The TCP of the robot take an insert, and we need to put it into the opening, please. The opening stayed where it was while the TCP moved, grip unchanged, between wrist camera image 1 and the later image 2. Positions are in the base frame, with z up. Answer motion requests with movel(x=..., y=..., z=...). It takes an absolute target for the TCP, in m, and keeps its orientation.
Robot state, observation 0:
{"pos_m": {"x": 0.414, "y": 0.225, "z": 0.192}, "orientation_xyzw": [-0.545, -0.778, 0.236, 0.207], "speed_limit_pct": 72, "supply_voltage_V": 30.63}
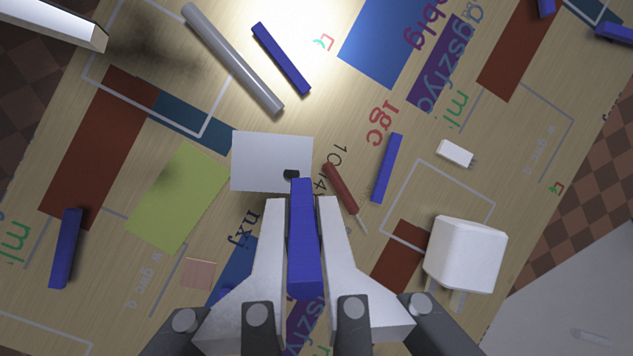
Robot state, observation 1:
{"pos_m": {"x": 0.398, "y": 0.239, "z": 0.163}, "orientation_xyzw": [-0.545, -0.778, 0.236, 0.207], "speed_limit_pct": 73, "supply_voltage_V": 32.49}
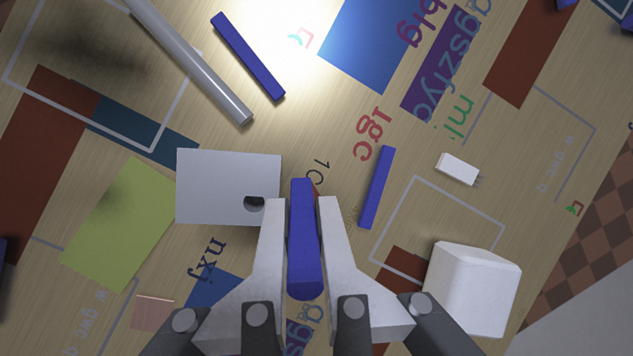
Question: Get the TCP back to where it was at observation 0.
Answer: movel(x=0.414, y=0.225, z=0.192)
